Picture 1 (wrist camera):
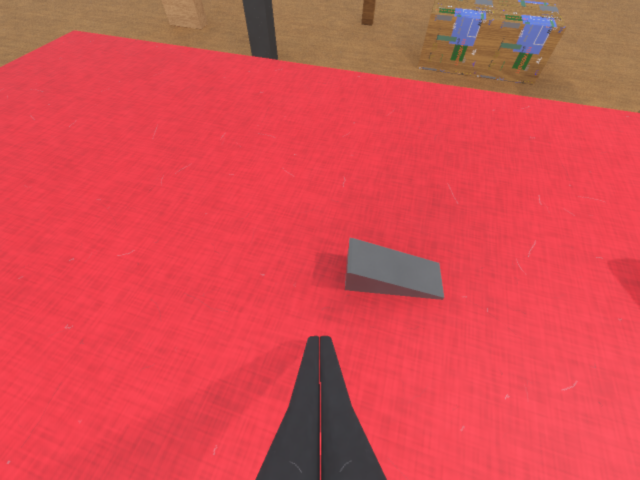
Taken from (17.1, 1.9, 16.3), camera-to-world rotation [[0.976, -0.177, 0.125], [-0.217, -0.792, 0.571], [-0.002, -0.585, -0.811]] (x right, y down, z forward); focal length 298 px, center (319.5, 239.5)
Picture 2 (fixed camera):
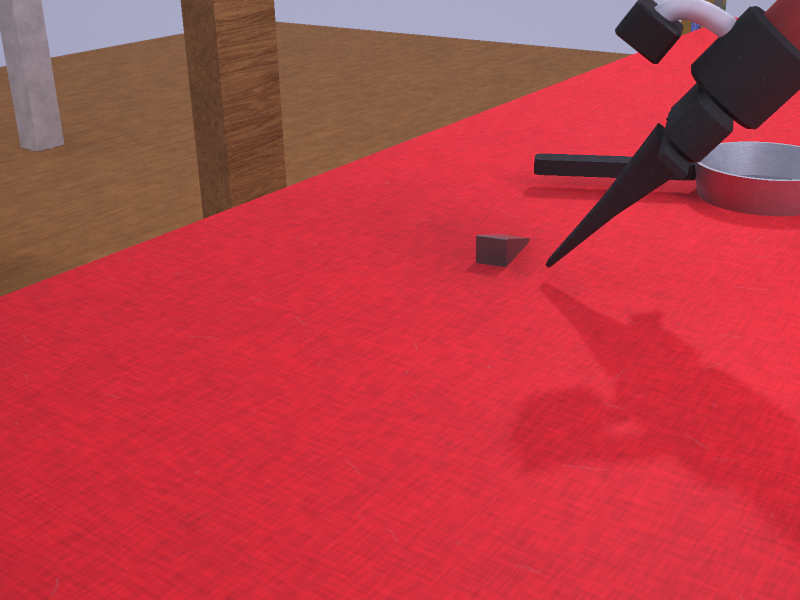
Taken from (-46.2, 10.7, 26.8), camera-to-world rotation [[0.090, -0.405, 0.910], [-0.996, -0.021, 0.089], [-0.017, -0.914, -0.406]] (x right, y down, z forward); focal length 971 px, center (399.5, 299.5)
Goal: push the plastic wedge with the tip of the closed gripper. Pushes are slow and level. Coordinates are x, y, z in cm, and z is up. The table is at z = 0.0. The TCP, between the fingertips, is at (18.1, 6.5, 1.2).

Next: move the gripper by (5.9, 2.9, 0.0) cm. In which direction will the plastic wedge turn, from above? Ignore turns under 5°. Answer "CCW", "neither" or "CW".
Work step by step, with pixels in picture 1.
The push goes from (319, 338) to (406, 268).
In picture 1, it goes mostly right.
The center of mass is at (382, 270). Projected to the push's height, it's at (383, 266).
The push's line passes below the center of mass.
Pushing right, below the center of mass, turns it counterclockwise.
Answer: CCW
